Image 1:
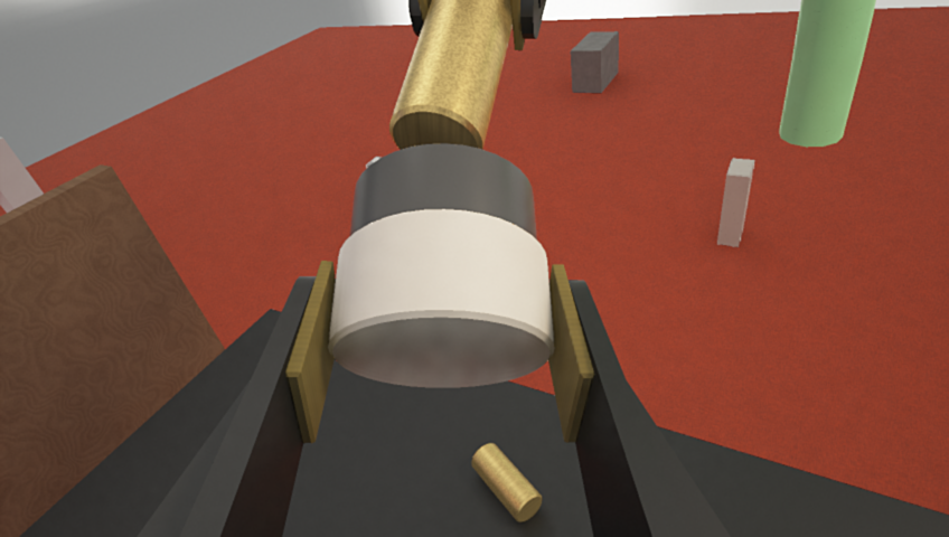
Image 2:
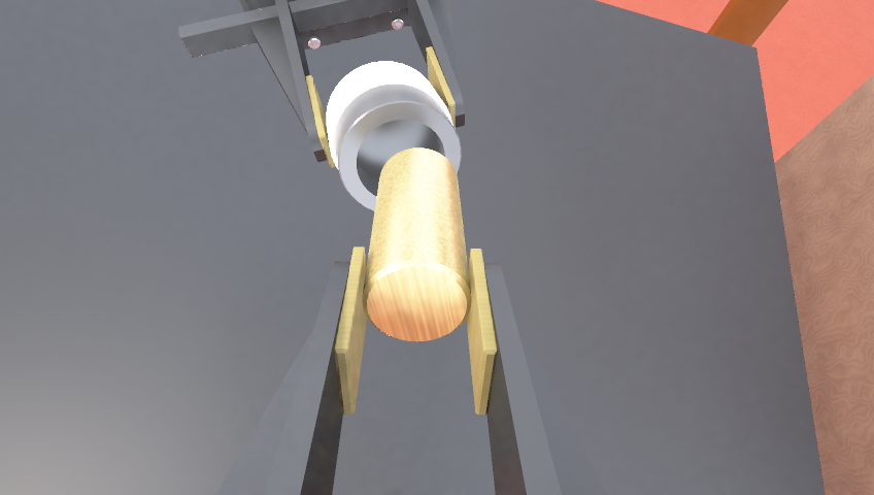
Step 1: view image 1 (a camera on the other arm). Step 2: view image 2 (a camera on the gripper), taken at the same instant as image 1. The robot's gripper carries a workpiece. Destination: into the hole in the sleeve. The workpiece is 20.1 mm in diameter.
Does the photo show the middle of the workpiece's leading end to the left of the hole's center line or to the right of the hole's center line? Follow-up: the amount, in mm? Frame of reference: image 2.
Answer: Right, 2.3 mm
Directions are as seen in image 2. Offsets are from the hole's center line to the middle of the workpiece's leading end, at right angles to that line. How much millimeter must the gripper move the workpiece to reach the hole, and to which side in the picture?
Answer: 2.3 mm to the left
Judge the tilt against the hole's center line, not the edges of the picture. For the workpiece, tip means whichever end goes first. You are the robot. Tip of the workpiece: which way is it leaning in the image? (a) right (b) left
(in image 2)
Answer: a
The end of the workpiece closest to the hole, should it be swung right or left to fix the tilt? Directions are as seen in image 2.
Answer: It should be swung left.
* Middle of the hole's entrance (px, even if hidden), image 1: [444, 201]
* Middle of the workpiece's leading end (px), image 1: [435, 142]
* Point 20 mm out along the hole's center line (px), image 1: [445, 124]
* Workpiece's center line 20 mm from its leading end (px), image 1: [455, 73]
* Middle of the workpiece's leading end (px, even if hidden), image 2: [418, 182]
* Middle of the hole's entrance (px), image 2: [401, 162]
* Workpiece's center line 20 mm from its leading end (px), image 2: [418, 225]
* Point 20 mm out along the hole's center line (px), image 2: [415, 197]
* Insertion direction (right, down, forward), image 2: [-0.23, -0.57, 0.79]
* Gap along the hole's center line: 14.2 mm
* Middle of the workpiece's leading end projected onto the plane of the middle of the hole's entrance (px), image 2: [408, 158]
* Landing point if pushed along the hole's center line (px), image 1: [433, 199]
